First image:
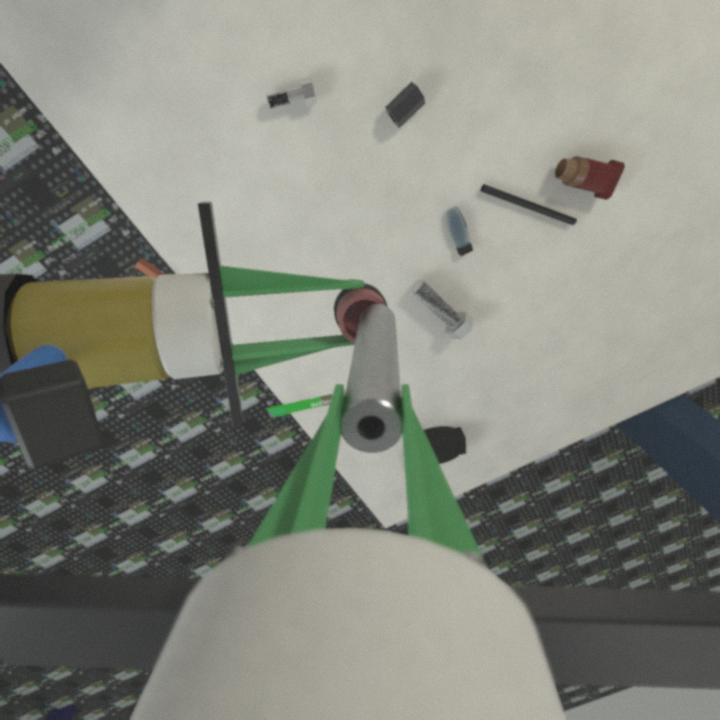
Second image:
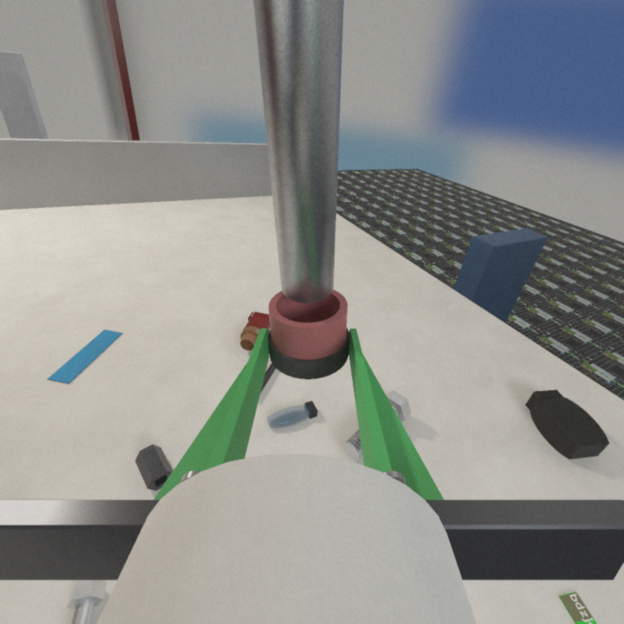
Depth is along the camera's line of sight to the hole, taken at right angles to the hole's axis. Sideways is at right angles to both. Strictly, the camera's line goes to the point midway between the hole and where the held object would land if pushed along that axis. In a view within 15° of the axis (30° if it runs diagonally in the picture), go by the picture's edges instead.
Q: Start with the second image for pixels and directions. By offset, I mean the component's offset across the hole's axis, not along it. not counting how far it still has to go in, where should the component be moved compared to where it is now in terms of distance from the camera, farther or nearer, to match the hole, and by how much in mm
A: nearer, 7.2 mm

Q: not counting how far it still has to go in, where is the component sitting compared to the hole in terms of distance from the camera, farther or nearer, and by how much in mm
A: farther, 7.2 mm

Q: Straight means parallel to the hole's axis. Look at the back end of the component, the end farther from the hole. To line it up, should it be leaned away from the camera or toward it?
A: Away

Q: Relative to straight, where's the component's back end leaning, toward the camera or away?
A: It's leaning toward the camera.

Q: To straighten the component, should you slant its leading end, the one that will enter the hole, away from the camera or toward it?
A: toward
